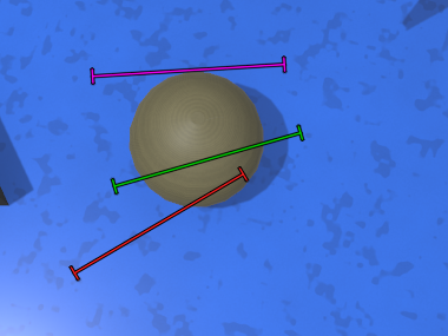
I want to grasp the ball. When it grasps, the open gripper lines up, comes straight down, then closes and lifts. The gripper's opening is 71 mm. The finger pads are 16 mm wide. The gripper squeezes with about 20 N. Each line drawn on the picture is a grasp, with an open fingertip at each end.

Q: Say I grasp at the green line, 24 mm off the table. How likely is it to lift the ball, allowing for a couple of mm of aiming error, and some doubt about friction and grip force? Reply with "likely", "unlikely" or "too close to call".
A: likely
